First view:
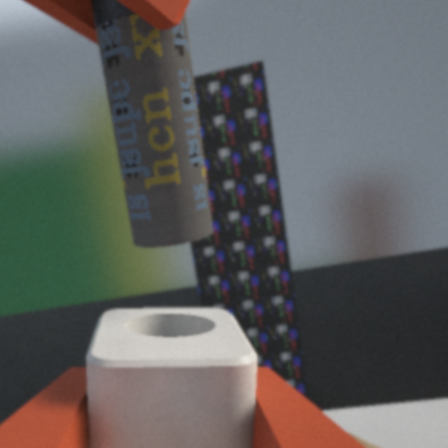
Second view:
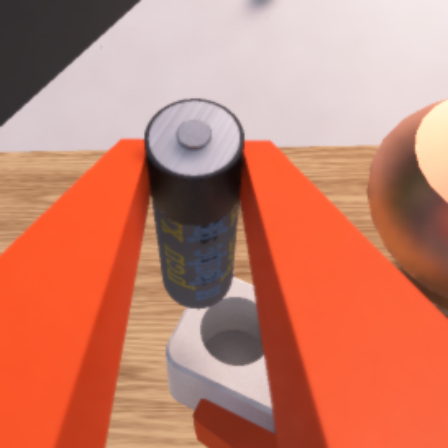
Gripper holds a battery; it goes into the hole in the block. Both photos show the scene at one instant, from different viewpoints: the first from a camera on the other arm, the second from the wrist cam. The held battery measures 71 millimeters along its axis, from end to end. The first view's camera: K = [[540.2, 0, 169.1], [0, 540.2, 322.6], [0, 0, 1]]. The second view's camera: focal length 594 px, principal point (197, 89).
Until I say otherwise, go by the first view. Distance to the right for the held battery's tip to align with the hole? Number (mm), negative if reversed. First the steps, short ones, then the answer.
Leading end at (173, 238), hole at (170, 324)
Gap along the axis ≈ 19.4 mm
Pushed straight in, it lands at (173, 310)
Its miss has a component of 2.8 px to the right
Scale that way ≈ 3.87 px/mm
Offset = 2.8 / 3.87 = 0.7 mm
So: -0.7
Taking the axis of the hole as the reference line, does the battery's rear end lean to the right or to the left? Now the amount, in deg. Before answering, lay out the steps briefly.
Leading end at (173, 238)
50 mm back along its center line: (141, 25)
If it were straight, that would be at (174, 26)
The difference has a component of 32.5 px to the left
At about 4.27 px/mm, that's 32.5 / 4.27 = 7.6 mm
Its rear end leans asin(7.6 / 50) = 9° that way, so its leading end points to the right
So: left, 9 degrees
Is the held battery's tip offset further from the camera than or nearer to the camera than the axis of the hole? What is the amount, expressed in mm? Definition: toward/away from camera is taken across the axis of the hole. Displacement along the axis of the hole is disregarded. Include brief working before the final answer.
The first view: leading end at (173, 238), hole at (170, 324)
The second view: leading end at (197, 274), hole at (236, 329)
Let g be the gap along the axis, d the offset away from the first view's camera, and s the offset to the right in the first view
s ≈ 0.7 mm
In the first view it looks 22.4 mm out along the axis: 0.97 g + 0.26 d = 22.4
In the second view it looks -12.7 mm across the axis (right is positive): -0.93 d + 0.36 s = -12.7
Solving: g = 19.4 mm, d = 13.9 mm
So: further, 13.9 mm
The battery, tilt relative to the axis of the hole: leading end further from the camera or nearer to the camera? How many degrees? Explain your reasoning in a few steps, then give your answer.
If it were straight, the battery would be seen about 84° from end-on
It's seen about 80° from end-on
Its rear end leans 84 - 80 = 4° nearer to the camera, so its leading end points further from the camera
So: further, 4 degrees
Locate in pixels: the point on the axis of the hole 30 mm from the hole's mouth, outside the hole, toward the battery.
(170, 199)
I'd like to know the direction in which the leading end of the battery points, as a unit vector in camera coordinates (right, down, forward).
[0.15, 0.93, 0.33]
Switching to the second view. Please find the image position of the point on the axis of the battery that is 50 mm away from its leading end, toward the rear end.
(195, 186)
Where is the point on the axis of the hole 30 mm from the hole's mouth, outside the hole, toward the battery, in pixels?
(240, 275)
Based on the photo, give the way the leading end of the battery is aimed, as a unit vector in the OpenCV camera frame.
[0.01, 0.65, 0.76]
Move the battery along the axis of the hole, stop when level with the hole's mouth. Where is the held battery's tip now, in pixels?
(197, 308)
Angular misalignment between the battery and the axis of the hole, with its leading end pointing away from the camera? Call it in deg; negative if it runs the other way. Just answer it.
+10
